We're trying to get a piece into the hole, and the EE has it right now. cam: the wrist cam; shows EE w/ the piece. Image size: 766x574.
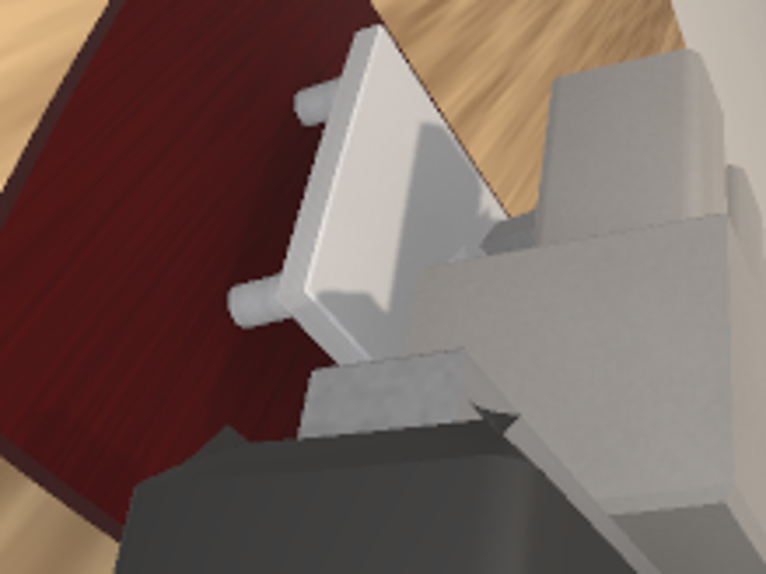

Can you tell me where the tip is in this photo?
(495, 249)
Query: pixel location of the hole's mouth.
(460, 275)
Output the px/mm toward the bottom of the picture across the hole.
7.4
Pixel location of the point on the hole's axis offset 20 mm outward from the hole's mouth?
(597, 241)
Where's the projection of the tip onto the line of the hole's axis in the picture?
(498, 265)
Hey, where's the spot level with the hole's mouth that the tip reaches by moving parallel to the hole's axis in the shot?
(456, 259)
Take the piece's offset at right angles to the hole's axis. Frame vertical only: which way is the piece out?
Toward the top
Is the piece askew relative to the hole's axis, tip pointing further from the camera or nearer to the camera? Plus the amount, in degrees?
0°
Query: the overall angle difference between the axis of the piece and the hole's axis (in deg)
4°
